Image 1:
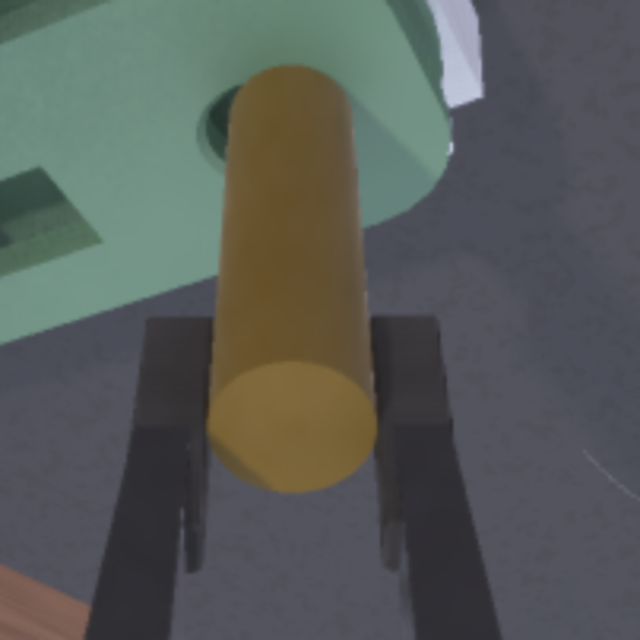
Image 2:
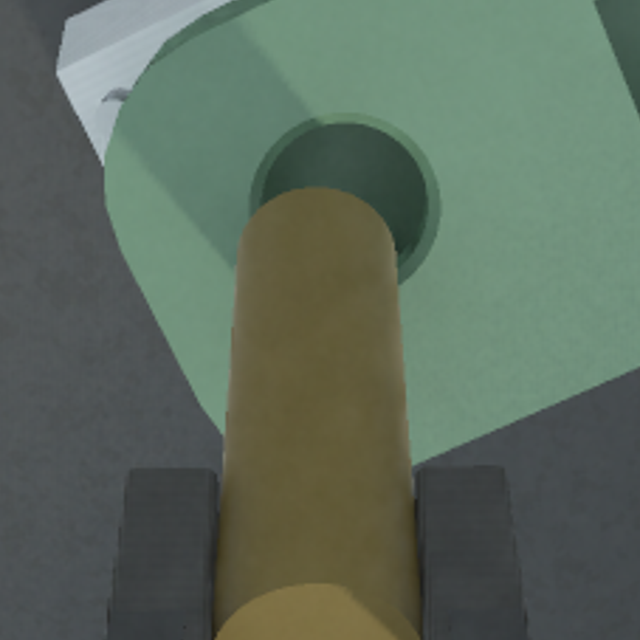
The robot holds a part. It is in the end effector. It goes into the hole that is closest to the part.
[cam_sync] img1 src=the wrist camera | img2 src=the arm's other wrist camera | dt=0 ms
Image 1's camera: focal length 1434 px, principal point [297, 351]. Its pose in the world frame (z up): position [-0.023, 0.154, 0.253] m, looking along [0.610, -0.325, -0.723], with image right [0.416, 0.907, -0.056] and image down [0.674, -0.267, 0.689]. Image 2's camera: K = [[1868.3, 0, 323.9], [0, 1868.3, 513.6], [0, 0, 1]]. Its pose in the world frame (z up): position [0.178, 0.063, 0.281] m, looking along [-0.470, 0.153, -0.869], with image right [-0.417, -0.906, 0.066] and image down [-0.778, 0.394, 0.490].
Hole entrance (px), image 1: [269, 136]
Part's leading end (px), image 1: [291, 121]
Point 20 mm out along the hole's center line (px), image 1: [268, 223]
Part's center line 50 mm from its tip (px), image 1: [291, 295]
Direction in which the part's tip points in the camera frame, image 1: [0.00, -0.60, 0.80]
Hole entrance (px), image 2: [344, 209]
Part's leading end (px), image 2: [316, 259]
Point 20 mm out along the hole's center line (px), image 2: [347, 246]
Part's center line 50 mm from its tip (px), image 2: [317, 490]
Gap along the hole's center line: 3 mm
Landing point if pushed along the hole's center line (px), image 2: [316, 254]
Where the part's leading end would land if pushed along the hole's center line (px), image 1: [291, 110]

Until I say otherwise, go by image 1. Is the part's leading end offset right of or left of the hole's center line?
Right

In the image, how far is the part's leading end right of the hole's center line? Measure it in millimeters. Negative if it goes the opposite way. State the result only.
4

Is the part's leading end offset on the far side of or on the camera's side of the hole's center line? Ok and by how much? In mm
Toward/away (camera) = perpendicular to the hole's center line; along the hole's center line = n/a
Camera's side, 6 mm

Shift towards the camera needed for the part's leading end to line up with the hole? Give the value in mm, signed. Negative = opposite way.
-6

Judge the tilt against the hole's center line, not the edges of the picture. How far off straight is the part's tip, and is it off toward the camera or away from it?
15°, away from the camera

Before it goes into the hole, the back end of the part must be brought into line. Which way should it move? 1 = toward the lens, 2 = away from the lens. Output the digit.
2
